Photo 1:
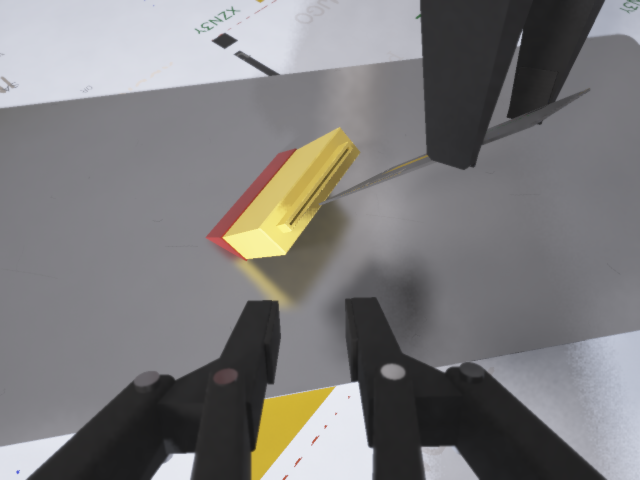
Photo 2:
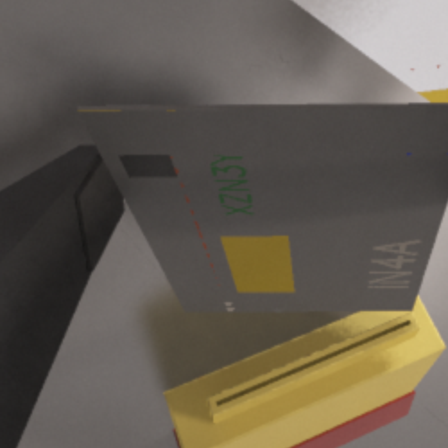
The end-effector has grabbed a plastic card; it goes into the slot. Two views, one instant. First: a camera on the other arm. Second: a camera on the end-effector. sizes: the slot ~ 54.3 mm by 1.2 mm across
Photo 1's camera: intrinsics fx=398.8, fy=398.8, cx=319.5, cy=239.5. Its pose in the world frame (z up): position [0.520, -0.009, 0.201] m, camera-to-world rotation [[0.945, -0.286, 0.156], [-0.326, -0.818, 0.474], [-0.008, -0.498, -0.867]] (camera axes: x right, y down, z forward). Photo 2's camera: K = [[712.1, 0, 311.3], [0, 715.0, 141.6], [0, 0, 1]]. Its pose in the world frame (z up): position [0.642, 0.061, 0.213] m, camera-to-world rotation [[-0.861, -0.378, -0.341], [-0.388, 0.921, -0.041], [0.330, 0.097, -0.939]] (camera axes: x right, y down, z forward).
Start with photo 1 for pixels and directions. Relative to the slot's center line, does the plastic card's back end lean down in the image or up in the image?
Up
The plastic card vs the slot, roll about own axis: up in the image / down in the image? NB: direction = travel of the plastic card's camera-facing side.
Up
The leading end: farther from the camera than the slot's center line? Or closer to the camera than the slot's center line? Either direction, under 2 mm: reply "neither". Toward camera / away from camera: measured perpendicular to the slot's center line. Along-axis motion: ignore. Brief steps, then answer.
Photo 1: leading end at (359, 184), slot at (321, 183)
Photo 2: leading end at (298, 310), slot at (317, 361)
Let g be the gap along the axis, d the offset away from photo 1's camera, and s the offset downward in photo 1
s ≈ 5.9 mm
In photo 1 it looks 16.1 mm out along the axis: 0.59 g + 0.81 d - 0.02 s = 16.1
In photo 2 it looks -7.9 mm across the axis (right is positive): -0.98 d - 0.22 s = -7.9
Solving: g = 18.2 mm, d = 6.7 mm
Final answer: Farther
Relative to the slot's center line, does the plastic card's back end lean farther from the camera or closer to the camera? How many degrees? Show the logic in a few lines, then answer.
If it were straight, the plastic card would be seen about 41° from end-on
It's seen about 47° from end-on
Its back end leans 47 - 41 = 6° farther from the camera, so its leading end points closer to the camera
Final answer: Farther, 6°
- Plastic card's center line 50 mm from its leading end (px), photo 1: (455, 146)
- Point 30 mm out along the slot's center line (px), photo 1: (361, 169)
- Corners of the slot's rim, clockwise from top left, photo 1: (347, 147), (348, 149), (292, 224), (290, 222)
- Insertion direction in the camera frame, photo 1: [-0.55, 0.08, 0.83]
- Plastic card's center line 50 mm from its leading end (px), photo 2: (289, 220)
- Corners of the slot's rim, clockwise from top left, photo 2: (219, 399), (406, 320), (408, 325), (221, 404)
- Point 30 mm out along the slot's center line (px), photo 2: (330, 320)
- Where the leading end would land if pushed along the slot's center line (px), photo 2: (293, 335)
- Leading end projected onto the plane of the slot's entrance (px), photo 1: (335, 191)
